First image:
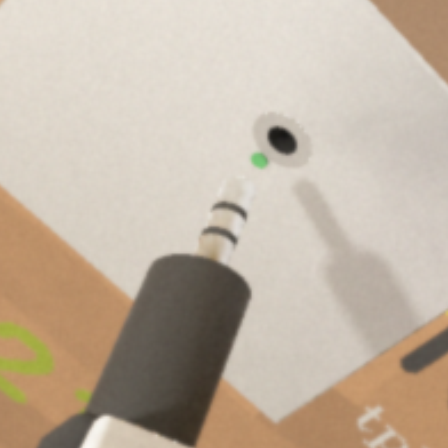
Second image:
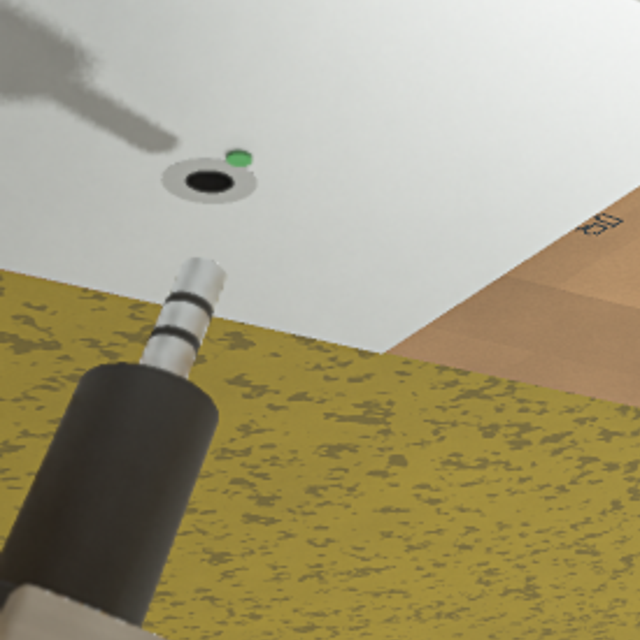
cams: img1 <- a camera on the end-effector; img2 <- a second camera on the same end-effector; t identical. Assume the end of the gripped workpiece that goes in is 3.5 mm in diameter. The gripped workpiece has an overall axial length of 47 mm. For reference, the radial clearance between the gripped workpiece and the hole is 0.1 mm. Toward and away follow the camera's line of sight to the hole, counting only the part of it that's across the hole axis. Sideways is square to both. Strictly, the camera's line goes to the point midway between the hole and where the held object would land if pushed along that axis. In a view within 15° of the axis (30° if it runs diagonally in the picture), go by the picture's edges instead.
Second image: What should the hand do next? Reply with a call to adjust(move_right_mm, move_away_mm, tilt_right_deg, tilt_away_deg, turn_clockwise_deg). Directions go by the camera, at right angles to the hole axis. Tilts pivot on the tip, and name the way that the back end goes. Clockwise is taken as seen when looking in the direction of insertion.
adjust(0.4, 0.8, 16, 12, 0)

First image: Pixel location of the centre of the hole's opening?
(282, 140)

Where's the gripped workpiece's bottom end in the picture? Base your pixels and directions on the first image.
(241, 183)

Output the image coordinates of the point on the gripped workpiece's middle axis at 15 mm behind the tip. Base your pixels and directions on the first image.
(197, 291)

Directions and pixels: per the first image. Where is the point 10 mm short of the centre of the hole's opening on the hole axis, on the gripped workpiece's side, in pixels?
(232, 183)

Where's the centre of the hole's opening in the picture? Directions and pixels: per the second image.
(209, 181)

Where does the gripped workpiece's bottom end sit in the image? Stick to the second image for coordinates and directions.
(205, 267)

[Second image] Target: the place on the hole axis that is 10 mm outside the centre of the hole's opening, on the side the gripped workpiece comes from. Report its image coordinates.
(210, 287)

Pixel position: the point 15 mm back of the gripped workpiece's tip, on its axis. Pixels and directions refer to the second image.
(145, 414)

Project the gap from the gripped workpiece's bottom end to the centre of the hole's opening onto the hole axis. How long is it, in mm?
9 mm

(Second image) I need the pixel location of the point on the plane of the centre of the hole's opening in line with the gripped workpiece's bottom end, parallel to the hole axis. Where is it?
(205, 176)

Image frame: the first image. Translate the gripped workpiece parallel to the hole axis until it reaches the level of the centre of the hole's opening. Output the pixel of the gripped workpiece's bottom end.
(284, 147)

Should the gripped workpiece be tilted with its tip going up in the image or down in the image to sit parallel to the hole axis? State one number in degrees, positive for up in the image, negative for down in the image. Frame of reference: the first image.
-20

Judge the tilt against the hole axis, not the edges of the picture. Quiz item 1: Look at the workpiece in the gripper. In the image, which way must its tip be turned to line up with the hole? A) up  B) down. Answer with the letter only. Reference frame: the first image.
B
